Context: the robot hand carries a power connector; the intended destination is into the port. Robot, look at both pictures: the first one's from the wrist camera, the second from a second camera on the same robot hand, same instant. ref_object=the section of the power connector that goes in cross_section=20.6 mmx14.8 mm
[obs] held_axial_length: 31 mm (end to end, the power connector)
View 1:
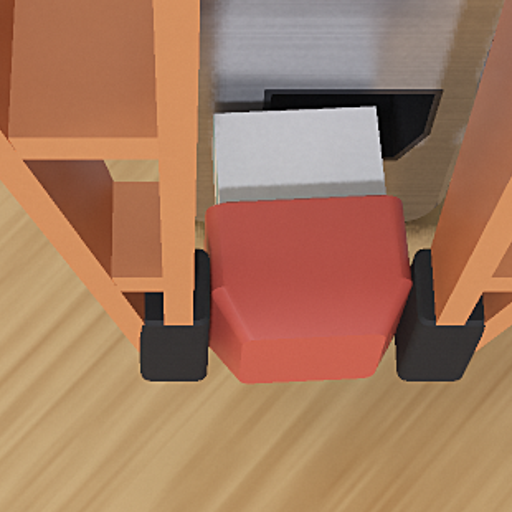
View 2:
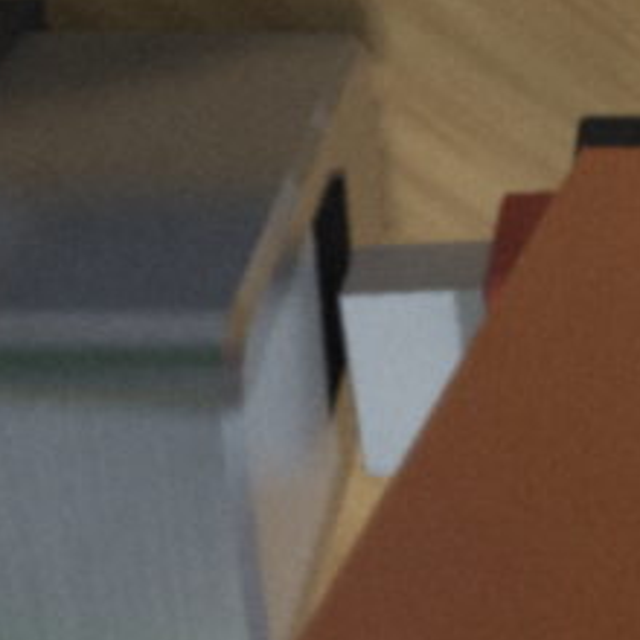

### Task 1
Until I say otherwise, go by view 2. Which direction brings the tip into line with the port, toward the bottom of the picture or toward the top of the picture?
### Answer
Up

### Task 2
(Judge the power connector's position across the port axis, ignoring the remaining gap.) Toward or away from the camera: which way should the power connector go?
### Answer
Toward the camera

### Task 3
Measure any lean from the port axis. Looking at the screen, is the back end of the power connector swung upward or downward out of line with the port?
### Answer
upward

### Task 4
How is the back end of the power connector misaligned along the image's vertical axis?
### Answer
Tilted up

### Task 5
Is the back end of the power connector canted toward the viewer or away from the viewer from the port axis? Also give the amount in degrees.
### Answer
Toward, 1°

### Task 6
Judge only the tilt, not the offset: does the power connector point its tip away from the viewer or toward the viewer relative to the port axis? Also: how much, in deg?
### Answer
Away, 1°
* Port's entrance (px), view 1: [346, 126]
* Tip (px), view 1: [290, 140]
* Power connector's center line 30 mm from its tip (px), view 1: [309, 348]
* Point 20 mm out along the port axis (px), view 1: [353, 261]
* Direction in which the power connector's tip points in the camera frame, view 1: [-0.05, -0.94, 0.34]
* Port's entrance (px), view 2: [336, 279]
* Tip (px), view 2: [364, 345]
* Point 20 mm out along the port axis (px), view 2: [540, 279]
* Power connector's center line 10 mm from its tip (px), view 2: [464, 340]
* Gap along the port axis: 2 mm
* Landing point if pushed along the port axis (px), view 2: [341, 345]
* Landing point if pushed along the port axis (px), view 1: [289, 125]
